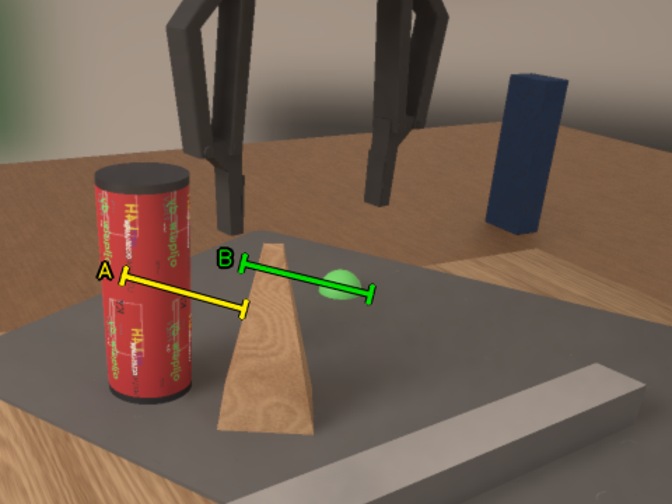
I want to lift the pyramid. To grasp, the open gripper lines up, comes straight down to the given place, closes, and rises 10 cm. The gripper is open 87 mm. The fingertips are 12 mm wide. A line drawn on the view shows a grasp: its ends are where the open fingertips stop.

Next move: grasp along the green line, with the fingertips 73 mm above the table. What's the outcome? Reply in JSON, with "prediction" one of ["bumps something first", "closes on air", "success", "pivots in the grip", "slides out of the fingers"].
{"prediction": "closes on air"}
